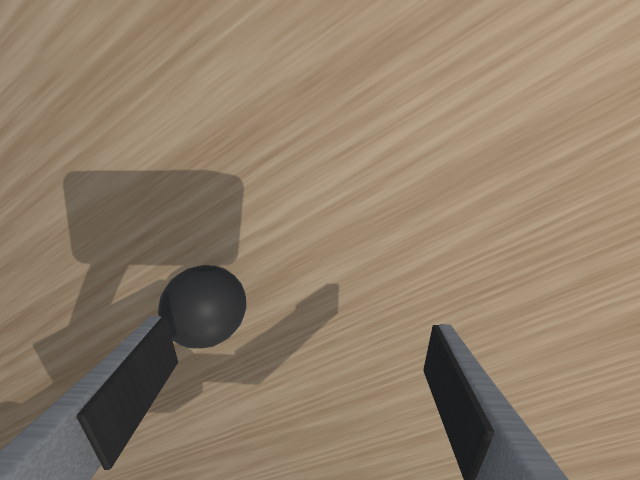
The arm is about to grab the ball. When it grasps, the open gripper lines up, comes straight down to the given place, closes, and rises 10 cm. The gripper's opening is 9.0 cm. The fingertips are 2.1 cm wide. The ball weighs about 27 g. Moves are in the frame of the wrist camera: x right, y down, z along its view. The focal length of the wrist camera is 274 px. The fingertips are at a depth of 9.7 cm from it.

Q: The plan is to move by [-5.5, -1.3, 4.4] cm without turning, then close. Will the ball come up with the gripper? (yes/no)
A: yes

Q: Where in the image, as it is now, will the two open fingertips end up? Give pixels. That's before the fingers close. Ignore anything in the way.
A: [111, 283] and [284, 287]

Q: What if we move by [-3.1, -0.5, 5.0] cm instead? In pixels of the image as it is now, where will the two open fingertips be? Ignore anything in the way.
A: [165, 297] and [332, 302]

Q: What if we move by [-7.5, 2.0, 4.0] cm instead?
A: [66, 351] and [243, 356]

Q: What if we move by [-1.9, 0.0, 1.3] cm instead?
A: [144, 328] and [367, 334]

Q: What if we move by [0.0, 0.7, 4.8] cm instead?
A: [221, 320] and [391, 325]

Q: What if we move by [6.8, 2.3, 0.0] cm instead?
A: [363, 404] and [622, 413]

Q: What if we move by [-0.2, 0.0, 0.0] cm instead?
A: [167, 340] and [421, 347]
